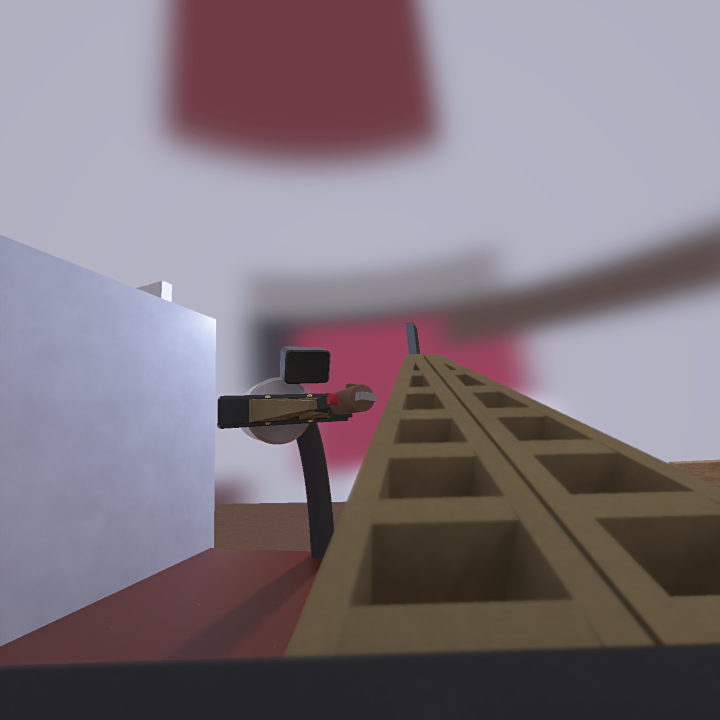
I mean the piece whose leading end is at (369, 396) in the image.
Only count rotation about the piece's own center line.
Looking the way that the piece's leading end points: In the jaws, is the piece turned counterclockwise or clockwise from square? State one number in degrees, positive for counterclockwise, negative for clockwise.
+9
